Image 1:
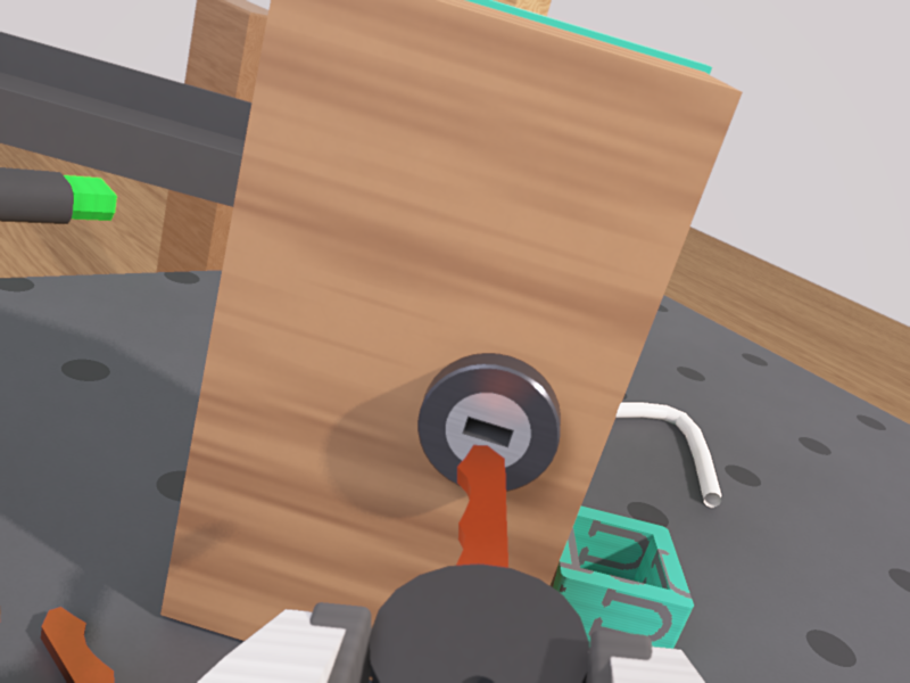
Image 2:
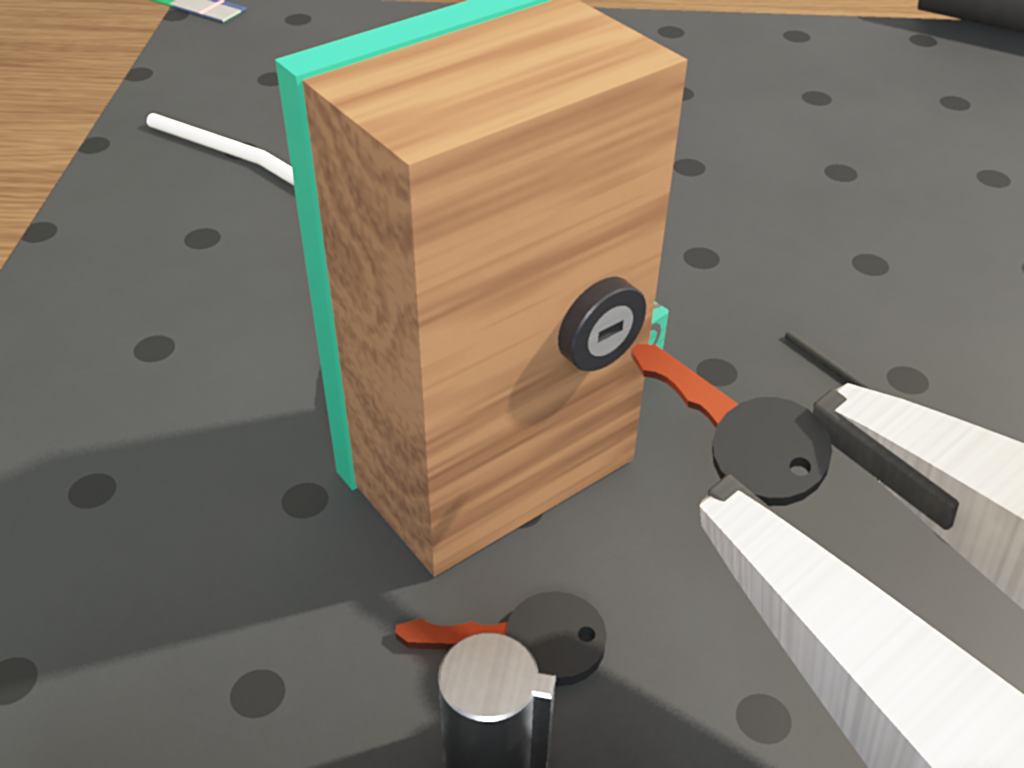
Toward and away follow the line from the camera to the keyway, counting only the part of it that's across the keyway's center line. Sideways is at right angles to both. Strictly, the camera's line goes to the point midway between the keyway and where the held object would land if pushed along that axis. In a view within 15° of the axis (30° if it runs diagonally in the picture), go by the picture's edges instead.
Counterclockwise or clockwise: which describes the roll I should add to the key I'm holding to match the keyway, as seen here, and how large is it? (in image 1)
Clockwise, 14°.
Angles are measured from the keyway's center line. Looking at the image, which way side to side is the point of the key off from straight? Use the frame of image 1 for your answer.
Left
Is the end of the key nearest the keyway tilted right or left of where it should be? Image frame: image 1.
left
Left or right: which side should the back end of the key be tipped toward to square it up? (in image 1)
Left
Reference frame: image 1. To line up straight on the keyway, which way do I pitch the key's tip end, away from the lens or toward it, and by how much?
Away from the lens, 5°
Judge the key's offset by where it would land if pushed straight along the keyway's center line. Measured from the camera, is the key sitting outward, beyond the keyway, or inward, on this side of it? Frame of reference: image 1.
Inward
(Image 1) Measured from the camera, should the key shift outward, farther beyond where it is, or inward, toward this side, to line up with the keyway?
Outward
